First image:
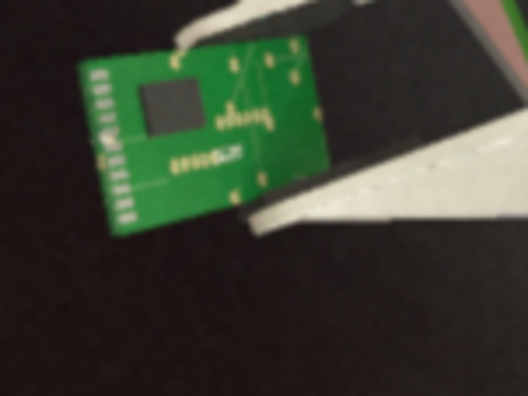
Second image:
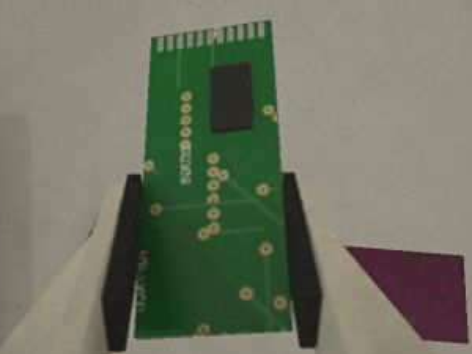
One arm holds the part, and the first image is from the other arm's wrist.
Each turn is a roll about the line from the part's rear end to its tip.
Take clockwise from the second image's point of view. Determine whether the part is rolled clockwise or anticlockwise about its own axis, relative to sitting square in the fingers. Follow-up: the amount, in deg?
13 degrees anticlockwise
